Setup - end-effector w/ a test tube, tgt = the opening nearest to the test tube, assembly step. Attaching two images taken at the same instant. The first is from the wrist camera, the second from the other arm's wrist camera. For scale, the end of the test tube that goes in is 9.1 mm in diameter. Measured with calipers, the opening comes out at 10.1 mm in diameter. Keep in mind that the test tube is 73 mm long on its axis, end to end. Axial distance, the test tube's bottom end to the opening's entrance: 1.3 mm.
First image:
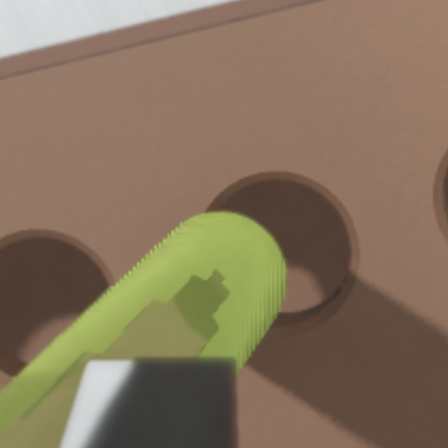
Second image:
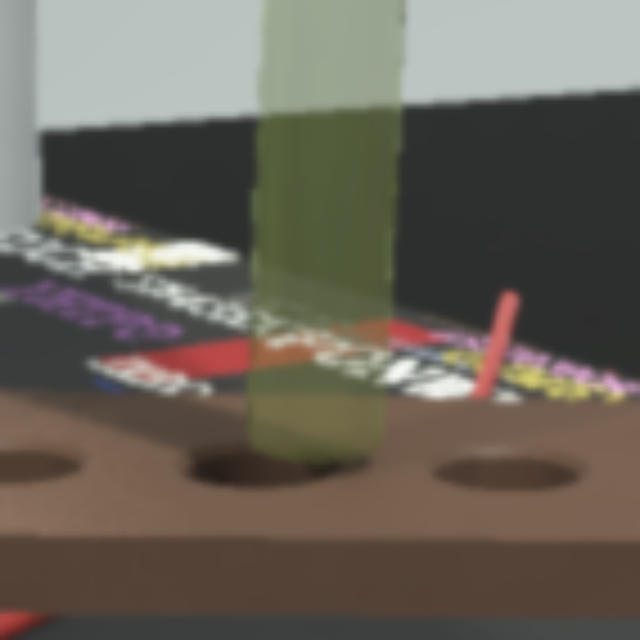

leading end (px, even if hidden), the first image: (222, 276)
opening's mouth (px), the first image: (276, 254)
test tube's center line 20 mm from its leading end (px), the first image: (166, 342)
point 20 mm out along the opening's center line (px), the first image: (242, 316)
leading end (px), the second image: (314, 445)
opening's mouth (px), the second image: (258, 464)
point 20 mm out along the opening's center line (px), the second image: (257, 170)
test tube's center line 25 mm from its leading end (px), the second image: (331, 76)
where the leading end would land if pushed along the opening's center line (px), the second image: (314, 463)
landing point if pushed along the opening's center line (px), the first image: (224, 272)

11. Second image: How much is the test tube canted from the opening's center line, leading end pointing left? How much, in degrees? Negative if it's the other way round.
2

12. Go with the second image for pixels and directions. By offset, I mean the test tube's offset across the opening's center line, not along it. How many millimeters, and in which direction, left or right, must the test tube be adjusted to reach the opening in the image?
4 mm, left

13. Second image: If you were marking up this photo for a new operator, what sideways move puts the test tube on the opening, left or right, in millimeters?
Left, 4 mm

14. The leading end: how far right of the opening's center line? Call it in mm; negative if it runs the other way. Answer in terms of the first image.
-4
